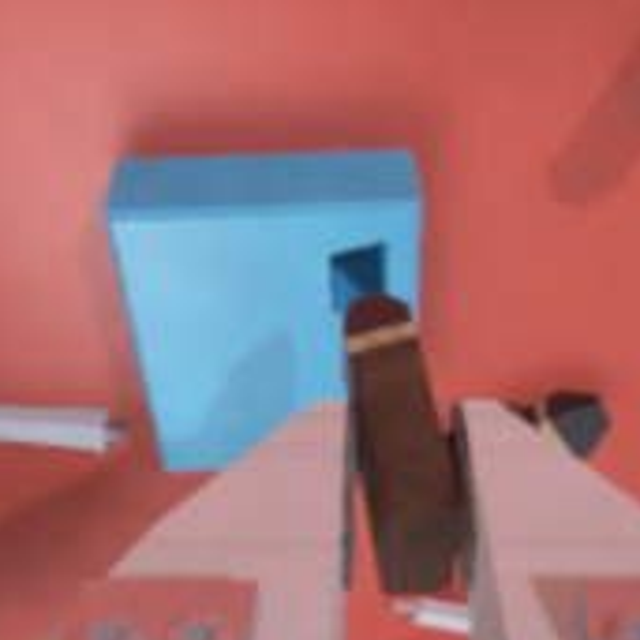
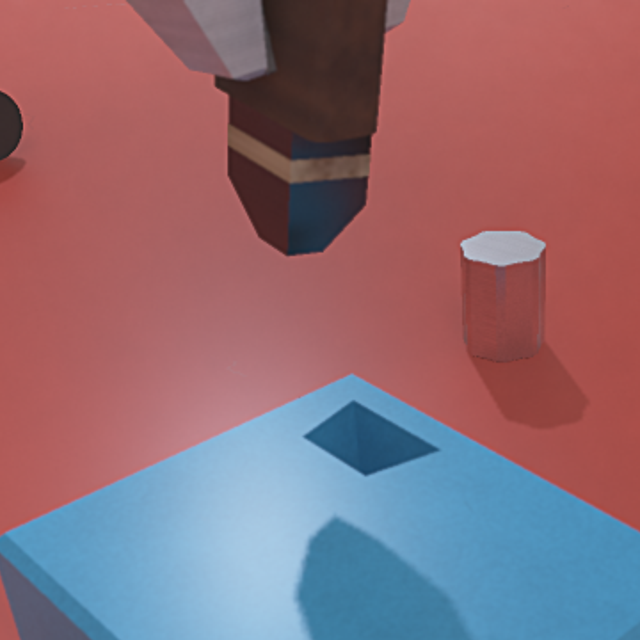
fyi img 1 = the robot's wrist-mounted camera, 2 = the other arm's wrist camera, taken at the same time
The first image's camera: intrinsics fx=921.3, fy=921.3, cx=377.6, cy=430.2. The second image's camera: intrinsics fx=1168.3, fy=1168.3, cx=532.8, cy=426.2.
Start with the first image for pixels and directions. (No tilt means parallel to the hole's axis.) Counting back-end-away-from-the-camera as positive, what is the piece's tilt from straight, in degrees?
7 degrees
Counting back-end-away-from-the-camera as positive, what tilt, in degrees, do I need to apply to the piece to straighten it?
-7 degrees
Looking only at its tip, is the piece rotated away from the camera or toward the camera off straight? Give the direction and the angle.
Toward the camera, 7°
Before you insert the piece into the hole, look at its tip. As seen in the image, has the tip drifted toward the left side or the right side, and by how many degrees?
The left side, 5 degrees
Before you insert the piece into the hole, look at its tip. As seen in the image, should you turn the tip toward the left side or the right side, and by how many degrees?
The right side, 5 degrees
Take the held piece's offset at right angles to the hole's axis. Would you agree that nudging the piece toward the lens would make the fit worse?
Yes
